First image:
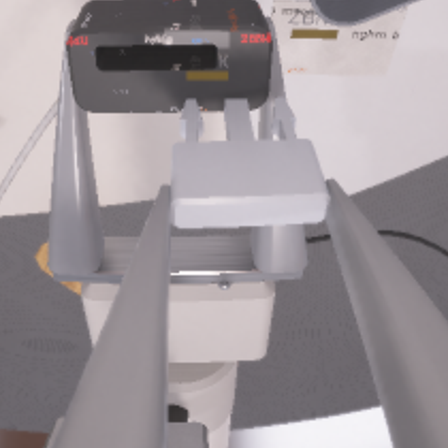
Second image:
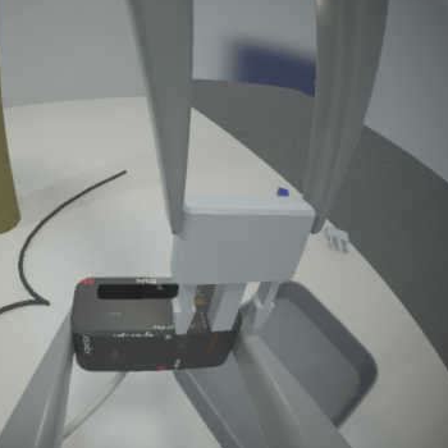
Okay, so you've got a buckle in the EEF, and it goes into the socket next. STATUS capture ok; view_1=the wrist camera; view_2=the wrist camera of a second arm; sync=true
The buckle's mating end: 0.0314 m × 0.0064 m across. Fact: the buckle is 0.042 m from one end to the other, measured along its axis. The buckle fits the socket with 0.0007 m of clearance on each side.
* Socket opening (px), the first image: (156, 57)
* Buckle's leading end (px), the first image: (235, 107)
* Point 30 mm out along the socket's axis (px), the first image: (150, 124)
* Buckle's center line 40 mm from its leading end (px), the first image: (250, 209)
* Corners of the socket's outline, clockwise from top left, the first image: (94, 46), (218, 44), (217, 69), (97, 71)
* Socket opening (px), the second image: (145, 291)
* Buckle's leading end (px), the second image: (218, 324)
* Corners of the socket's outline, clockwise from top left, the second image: (97, 283), (190, 282), (194, 297), (96, 299)
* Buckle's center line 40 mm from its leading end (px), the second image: (250, 208)
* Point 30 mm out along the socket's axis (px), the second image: (151, 212)
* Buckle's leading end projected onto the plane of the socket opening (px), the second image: (218, 324)
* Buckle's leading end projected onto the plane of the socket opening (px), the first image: (235, 107)
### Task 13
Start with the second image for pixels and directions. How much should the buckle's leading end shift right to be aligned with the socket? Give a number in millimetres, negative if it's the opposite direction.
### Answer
-25.6
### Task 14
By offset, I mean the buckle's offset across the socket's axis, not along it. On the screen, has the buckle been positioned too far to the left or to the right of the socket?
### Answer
It has been positioned too far to the right.
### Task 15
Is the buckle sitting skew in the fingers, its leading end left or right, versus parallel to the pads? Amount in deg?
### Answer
0°
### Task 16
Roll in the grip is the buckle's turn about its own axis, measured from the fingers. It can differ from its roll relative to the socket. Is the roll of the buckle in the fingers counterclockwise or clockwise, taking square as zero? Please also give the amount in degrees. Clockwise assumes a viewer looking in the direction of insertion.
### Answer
0°
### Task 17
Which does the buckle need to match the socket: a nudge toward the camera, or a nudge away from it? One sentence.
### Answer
It needs a nudge away from the camera.
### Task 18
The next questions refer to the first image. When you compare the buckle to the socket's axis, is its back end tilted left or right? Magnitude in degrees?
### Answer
0°
